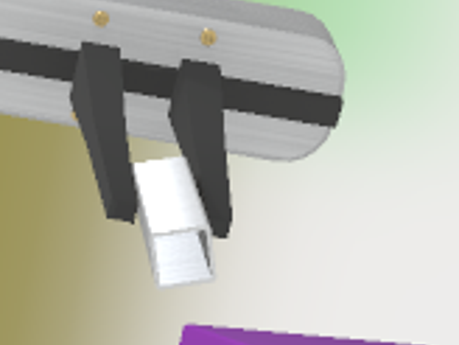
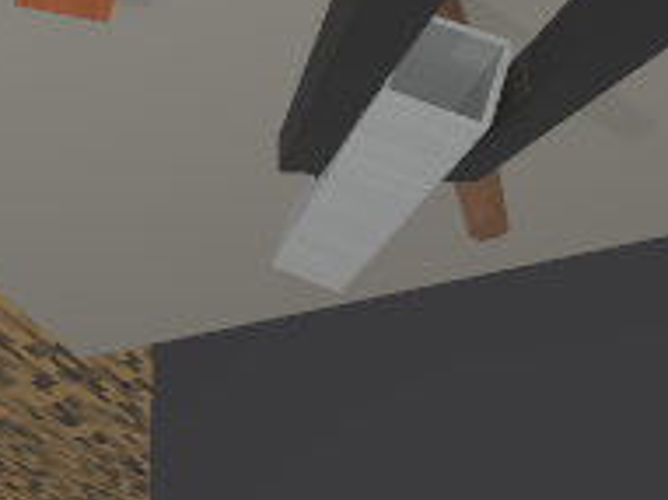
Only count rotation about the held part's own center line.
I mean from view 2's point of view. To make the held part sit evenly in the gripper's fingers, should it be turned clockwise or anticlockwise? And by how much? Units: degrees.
anticlockwise, 20°
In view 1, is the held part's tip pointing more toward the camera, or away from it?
toward
